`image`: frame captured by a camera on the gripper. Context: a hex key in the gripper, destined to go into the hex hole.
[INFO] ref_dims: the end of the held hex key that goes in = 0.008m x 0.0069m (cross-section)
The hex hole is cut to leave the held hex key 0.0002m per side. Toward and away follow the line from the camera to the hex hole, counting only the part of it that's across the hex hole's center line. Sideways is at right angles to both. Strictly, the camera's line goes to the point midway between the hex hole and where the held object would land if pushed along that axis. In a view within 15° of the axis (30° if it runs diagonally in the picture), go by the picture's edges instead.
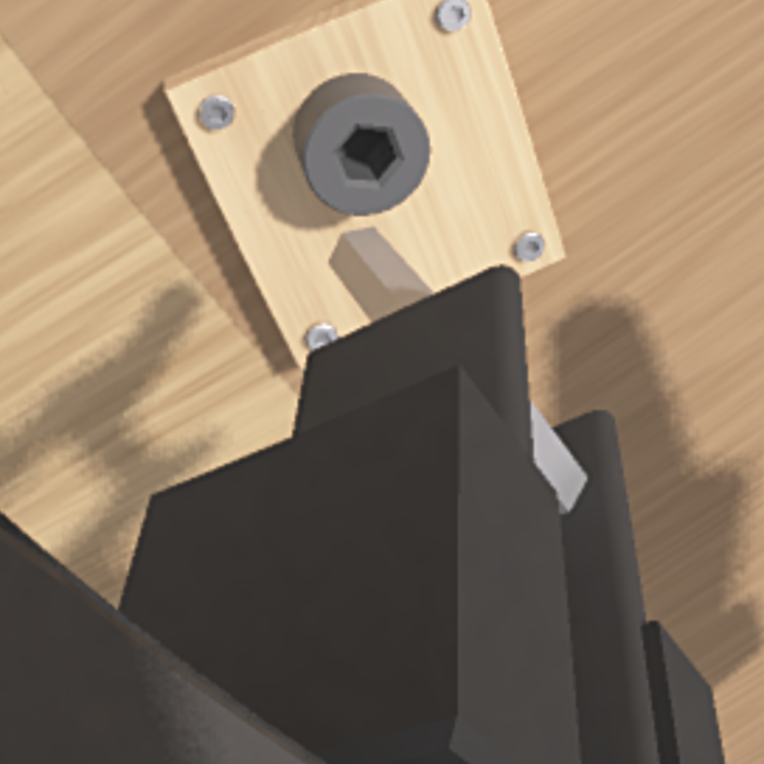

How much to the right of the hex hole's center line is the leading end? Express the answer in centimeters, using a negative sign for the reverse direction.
-0.67
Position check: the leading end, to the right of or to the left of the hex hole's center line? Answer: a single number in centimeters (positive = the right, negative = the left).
-0.67
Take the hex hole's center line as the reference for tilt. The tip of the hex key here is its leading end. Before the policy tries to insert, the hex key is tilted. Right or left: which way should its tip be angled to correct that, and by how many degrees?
Right, 8 degrees
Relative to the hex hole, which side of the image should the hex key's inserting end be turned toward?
Right
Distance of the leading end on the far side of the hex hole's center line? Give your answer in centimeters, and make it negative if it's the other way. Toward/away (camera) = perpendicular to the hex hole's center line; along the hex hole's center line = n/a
+0.16
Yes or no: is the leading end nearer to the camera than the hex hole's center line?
no
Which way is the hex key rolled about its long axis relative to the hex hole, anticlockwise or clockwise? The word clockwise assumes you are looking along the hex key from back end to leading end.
anticlockwise
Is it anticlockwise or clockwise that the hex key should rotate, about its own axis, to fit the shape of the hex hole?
clockwise
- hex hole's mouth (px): [368, 157]
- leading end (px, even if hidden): [358, 254]
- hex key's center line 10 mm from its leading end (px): [388, 290]
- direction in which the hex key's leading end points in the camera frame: [-0.41, -0.39, 0.82]
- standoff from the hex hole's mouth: 2.04 cm
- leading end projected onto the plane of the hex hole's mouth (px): [329, 189]
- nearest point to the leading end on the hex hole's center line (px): [403, 218]
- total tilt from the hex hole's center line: 8°
